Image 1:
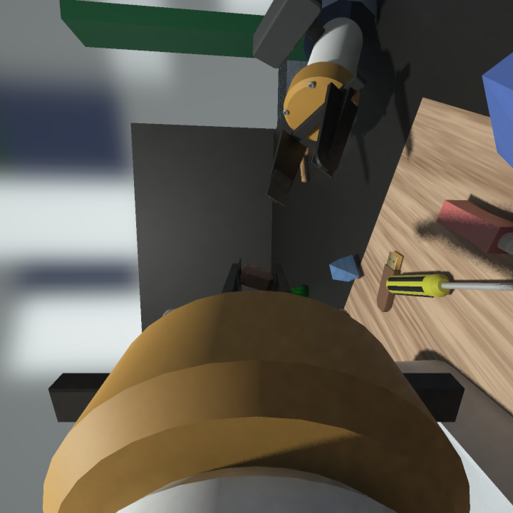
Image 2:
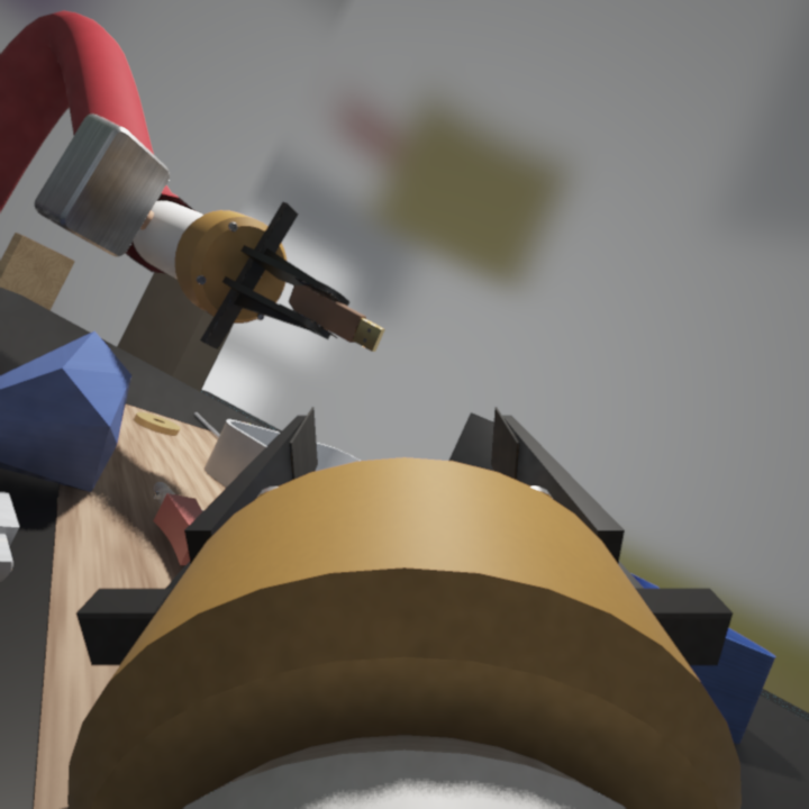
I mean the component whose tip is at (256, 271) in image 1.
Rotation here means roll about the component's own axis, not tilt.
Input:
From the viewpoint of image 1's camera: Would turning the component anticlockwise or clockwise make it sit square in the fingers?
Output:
Anticlockwise

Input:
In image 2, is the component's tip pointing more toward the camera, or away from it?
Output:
Toward
